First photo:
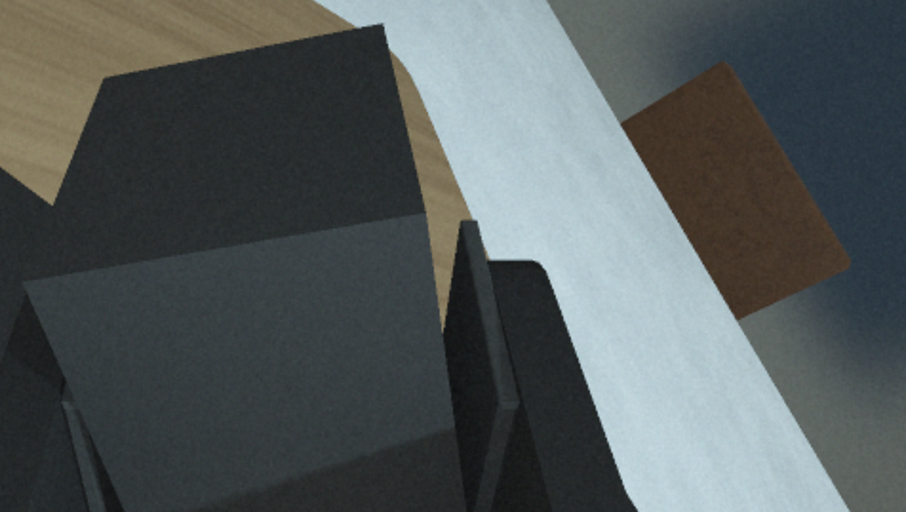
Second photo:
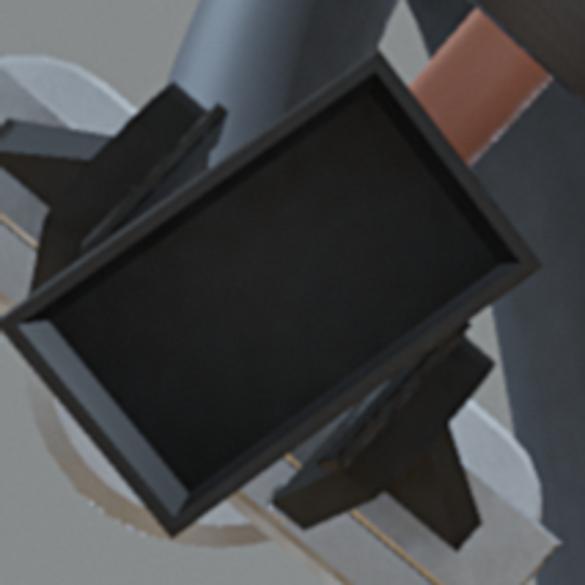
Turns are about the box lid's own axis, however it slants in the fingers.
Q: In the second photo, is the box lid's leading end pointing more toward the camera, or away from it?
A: Toward
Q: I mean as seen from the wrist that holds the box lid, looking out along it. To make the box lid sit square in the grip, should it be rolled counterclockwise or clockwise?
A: Clockwise
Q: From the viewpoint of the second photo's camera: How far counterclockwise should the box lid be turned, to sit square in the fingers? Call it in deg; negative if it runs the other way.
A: 11
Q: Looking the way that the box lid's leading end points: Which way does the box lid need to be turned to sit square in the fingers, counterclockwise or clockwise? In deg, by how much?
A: Clockwise, 11 degrees
